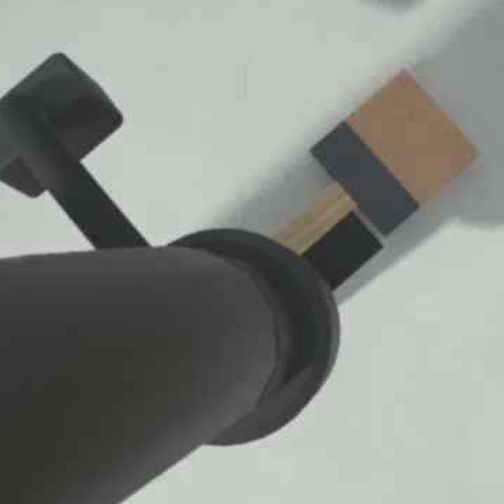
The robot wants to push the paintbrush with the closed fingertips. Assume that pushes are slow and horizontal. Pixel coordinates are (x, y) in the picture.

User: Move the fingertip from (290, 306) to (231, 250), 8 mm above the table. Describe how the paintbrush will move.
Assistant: It slides, and turns clockwise by about 20° (seen from above).
